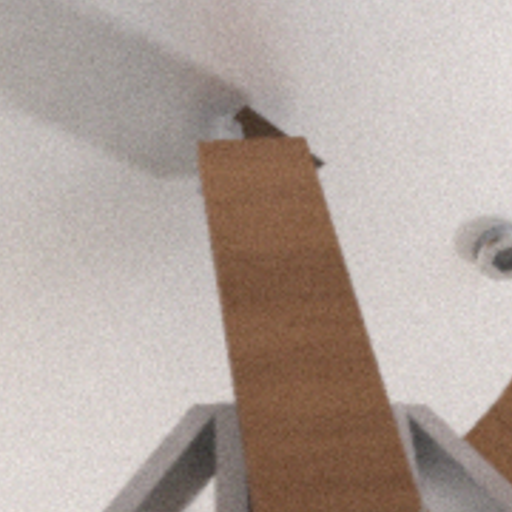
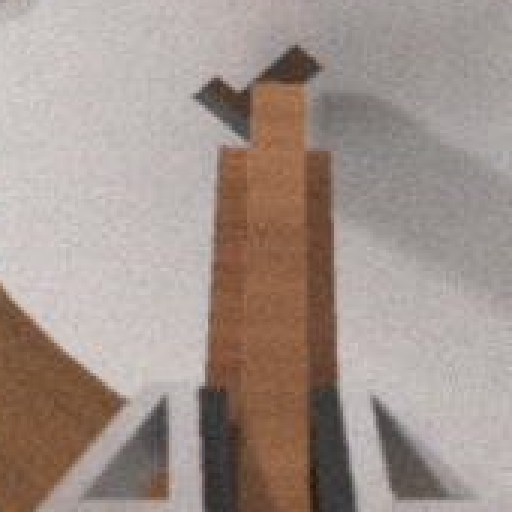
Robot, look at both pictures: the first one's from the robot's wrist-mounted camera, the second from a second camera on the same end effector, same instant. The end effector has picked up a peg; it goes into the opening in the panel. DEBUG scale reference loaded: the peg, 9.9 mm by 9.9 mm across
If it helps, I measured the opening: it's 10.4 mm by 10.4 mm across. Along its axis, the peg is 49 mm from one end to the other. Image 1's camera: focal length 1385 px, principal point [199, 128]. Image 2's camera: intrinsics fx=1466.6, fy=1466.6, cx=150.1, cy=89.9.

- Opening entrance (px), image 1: [249, 169]
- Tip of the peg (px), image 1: [251, 185]
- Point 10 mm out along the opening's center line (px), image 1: [260, 232]
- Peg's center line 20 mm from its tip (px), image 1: [278, 306]
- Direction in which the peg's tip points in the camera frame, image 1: [-0.07, -0.44, 0.89]
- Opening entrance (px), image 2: [274, 96]
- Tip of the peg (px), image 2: [275, 128]
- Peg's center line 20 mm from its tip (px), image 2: [273, 297]
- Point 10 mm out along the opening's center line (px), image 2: [274, 161]
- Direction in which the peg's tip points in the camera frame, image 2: [0.07, -0.63, 0.78]
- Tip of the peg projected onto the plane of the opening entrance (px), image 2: [275, 103]
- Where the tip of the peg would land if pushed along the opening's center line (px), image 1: [247, 162]
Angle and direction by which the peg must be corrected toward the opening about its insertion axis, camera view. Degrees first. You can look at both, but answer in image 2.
42° clockwise
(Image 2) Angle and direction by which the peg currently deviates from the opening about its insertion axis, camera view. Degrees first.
42° counterclockwise
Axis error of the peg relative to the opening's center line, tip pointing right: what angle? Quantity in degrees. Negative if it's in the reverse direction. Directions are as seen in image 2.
1
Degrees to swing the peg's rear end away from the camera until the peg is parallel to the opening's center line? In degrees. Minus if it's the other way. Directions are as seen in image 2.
-6
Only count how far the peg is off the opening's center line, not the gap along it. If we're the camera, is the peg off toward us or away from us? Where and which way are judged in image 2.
away from us
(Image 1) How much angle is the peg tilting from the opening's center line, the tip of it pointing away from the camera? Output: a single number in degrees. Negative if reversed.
6
